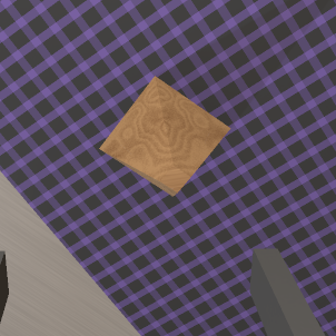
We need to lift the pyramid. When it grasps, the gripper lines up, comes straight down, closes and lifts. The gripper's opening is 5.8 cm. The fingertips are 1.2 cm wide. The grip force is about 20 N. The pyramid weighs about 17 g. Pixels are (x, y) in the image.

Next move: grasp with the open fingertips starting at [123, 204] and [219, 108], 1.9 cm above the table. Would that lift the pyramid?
Yes
